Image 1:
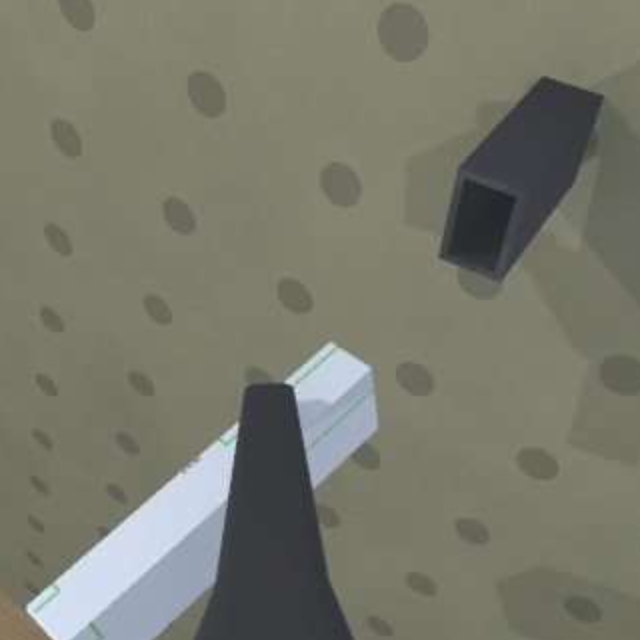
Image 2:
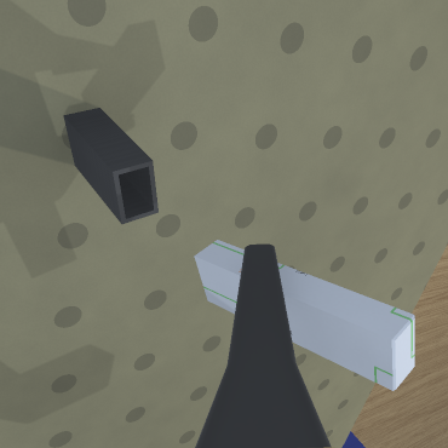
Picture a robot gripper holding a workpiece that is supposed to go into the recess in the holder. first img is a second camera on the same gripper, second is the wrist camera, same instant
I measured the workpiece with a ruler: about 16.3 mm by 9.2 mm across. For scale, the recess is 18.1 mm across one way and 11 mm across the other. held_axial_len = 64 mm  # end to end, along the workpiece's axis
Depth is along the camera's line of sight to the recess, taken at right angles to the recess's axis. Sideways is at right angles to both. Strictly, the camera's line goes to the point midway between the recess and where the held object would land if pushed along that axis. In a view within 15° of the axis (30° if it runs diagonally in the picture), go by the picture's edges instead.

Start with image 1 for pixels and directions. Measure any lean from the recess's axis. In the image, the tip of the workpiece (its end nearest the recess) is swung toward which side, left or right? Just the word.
right
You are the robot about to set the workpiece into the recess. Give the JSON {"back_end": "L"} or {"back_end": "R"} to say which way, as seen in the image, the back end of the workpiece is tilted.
{"back_end": "L"}
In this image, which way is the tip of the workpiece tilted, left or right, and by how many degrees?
Right, 8 degrees
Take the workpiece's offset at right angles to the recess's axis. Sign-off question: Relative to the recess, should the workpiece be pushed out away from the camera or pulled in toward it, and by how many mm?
In toward the camera, 3 mm
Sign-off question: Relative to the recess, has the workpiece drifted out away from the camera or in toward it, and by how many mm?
Out away from the camera, 3 mm
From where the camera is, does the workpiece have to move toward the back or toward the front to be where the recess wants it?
front
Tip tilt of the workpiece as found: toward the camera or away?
As found, the tip is tilted 17° toward the camera.
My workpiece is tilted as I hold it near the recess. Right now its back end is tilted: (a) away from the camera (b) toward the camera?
a
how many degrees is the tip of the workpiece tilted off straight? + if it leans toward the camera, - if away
+17°
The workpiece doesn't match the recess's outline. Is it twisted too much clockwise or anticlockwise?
anticlockwise
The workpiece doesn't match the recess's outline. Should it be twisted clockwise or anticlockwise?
clockwise
